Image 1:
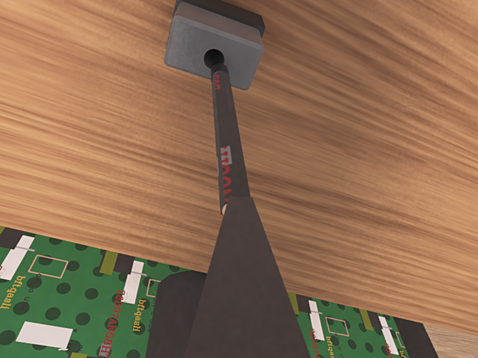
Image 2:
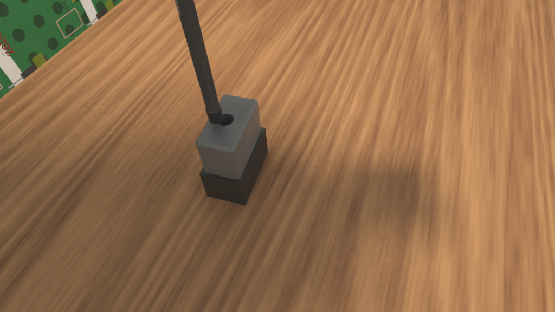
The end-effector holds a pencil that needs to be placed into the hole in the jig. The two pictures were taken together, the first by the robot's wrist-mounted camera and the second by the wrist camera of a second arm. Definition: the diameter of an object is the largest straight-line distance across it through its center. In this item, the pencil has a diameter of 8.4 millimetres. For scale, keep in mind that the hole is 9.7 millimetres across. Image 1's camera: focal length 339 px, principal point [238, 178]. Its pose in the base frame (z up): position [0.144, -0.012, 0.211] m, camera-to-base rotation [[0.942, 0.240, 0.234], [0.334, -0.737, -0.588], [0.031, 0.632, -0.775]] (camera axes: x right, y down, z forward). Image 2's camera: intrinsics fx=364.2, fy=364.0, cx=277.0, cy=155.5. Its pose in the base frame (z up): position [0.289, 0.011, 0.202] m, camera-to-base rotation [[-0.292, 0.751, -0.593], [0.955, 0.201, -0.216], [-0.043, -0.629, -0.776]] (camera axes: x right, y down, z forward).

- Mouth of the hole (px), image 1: [214, 59]
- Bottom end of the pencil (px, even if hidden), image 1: [219, 71]
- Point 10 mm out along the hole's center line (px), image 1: [213, 67]
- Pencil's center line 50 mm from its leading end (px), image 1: [226, 125]
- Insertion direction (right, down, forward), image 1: [-0.03, -0.63, 0.77]
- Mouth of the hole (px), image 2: [225, 119]
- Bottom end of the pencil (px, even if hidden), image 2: [216, 119]
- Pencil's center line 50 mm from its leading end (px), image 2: [196, 47]
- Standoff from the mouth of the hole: 3 mm
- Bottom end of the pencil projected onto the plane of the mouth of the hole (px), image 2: [217, 123]
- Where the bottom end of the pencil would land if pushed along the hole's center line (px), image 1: [219, 69]
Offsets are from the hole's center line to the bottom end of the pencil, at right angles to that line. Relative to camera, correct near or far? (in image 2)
Far
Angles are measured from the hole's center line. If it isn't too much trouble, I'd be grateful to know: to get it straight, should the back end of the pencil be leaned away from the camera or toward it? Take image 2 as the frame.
Away
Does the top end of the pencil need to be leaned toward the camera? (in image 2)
No
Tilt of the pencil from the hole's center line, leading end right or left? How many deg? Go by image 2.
Right, 1 deg
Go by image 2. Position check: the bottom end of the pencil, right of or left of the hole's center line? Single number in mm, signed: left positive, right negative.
+5
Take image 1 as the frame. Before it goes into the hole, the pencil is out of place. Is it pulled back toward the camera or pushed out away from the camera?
Pushed out
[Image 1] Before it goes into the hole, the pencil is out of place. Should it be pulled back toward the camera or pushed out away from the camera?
Pulled back
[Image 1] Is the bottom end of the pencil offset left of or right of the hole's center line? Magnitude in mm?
Right, 3 mm
